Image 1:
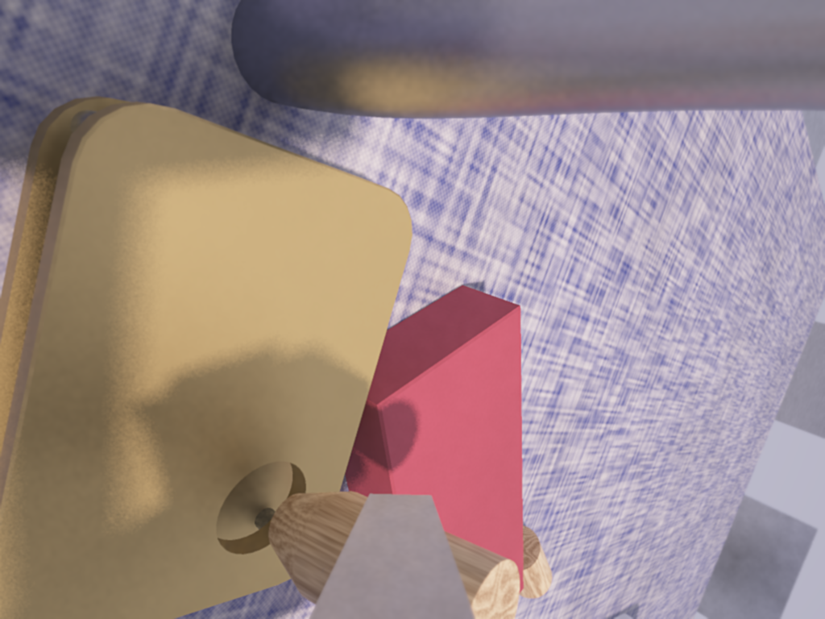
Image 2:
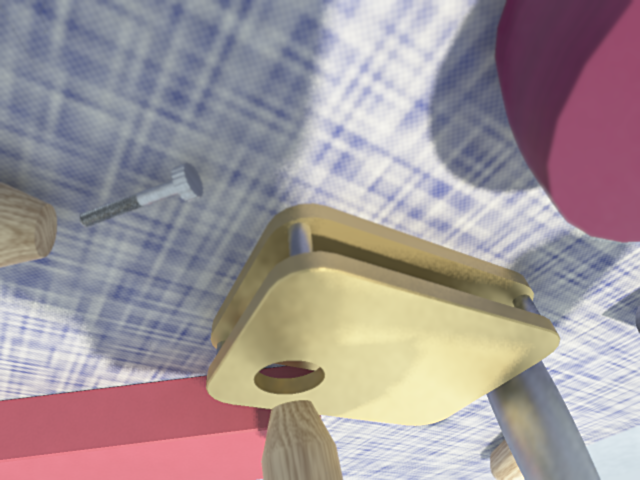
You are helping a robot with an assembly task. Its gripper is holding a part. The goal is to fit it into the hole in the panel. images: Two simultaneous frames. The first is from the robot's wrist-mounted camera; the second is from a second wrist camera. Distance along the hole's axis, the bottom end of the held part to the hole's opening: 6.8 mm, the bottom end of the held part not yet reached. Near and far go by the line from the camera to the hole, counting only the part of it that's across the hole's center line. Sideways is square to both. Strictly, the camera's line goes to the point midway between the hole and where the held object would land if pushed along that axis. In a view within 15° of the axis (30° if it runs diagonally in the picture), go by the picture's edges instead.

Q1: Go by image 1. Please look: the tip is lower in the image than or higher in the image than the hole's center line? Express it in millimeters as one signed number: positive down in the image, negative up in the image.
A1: -1.5
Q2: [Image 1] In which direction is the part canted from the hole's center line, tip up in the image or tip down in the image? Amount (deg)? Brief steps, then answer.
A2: Tip at (291, 522)
10 mm back along its center line: (331, 543)
If it were straight, that would be at (324, 554)
The difference has a component of 12.7 px up in the image
At about 6.38 px/mm, that's 12.7 / 6.38 = 2.0 mm
Its rear end leans asin(2.0 / 10) = 12° that way, so its tip points down in the image
Answer: 12° down
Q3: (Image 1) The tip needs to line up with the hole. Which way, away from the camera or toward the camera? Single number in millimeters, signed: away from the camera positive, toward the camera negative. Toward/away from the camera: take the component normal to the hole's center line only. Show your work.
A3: Image 1: tip at (291, 522), hole at (263, 507)
Image 2: tip at (291, 406), hole at (289, 378)
Let g be the gap along the axis, d the offset away from image 1's camera, and s the offset downward in image 1
s ≈ -1.5 mm
In image 1 it looks 5.4 mm out along the axis: 0.74 g + 0.67 d + 0.01 s = 5.4
In image 2 it looks 0.1 mm across the axis (right is positive): -0.92 d - 0.38 s = 0.1
Solving: g = 6.9 mm, d = 0.5 mm
Answer: -0.5
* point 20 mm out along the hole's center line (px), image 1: (328, 571)
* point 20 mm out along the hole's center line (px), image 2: (294, 460)
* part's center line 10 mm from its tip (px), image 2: (298, 449)
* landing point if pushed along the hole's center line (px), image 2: (290, 381)
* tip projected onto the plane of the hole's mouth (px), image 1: (271, 502)
